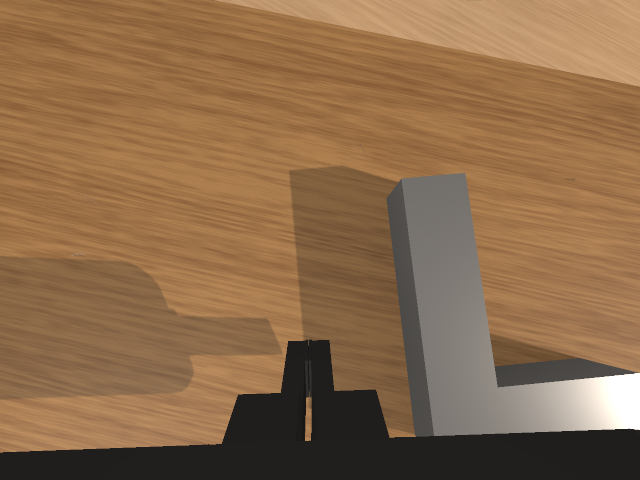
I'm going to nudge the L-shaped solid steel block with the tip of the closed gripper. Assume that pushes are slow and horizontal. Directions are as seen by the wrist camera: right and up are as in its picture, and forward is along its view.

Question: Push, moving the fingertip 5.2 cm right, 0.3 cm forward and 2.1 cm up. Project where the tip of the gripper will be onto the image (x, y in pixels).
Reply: (450, 296)

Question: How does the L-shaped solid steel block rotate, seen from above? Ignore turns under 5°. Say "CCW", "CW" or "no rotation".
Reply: CW

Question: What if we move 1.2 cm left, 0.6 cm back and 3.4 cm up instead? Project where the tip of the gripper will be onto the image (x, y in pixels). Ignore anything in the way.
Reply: (273, 262)

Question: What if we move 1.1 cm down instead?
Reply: (309, 387)

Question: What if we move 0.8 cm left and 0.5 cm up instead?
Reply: (287, 341)
